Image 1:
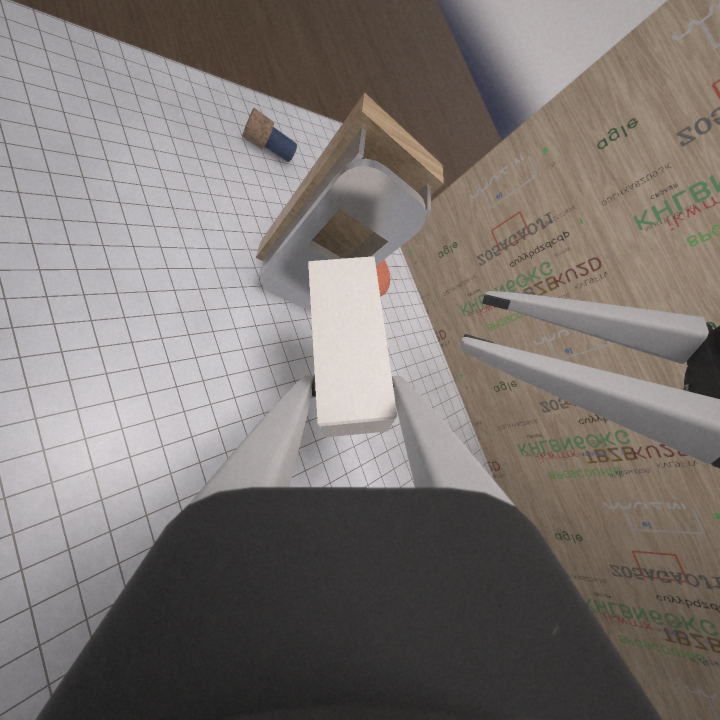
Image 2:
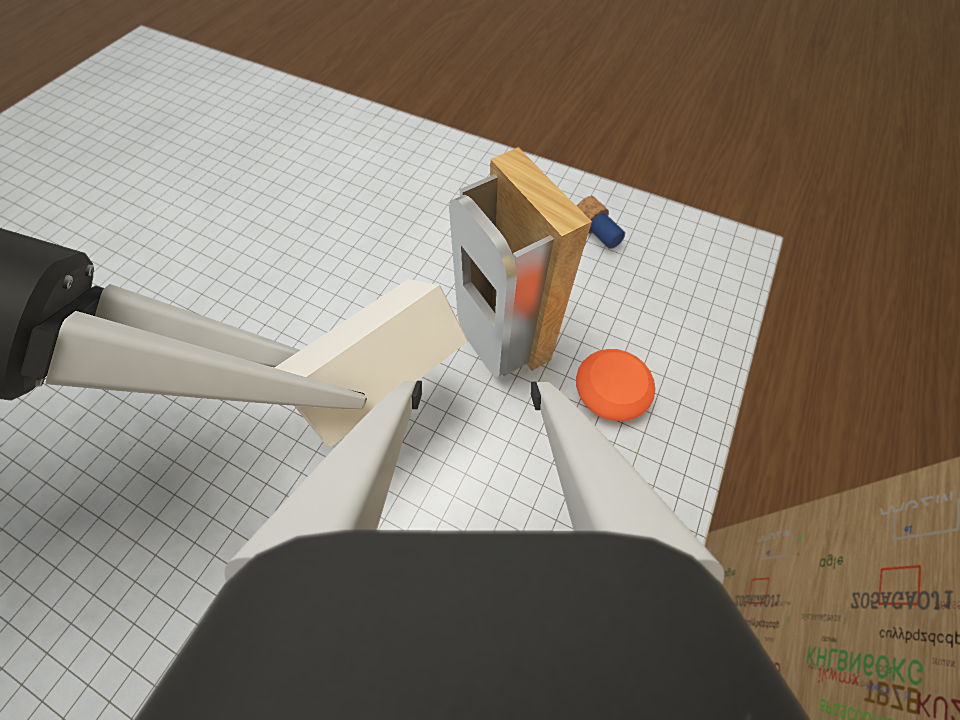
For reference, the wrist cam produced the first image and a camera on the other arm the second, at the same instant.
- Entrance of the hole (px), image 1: (347, 243)
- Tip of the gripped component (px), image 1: (342, 276)
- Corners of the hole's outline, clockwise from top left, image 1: (339, 208), (388, 241), (353, 271), (307, 245)
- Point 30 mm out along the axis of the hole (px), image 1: (342, 279)
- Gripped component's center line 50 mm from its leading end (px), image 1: (349, 351)
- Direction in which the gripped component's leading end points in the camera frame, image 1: [-0.10, -0.93, 0.36]
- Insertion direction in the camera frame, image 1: [0.08, -0.89, 0.44]
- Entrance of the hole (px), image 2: (478, 287)
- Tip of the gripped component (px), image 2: (438, 308)
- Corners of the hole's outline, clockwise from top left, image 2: (460, 244), (496, 290), (494, 328), (463, 285)
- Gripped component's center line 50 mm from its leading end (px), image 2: (368, 359)
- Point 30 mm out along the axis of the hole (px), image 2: (433, 309)
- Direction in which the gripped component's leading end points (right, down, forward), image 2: [0.73, -0.59, 0.35]
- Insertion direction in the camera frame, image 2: [0.85, -0.46, 0.25]
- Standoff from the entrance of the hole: 0.0270 m
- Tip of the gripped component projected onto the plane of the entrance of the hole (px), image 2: (478, 289)
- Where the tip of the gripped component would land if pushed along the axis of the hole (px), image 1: (346, 244)
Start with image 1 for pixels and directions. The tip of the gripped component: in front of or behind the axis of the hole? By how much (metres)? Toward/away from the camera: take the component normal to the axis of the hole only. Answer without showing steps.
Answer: Behind, 0.0009 m
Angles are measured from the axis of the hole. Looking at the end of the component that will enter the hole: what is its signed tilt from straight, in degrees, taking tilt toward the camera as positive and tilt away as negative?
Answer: 4°
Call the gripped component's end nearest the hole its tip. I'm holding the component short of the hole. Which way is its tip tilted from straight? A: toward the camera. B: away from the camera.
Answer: A
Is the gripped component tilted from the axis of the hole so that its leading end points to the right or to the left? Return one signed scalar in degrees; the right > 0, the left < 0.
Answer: -11
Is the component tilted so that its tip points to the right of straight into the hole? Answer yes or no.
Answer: no
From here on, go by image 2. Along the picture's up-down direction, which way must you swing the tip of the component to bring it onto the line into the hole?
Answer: Downward
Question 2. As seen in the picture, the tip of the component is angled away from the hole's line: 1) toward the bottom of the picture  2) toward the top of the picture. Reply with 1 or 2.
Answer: 2
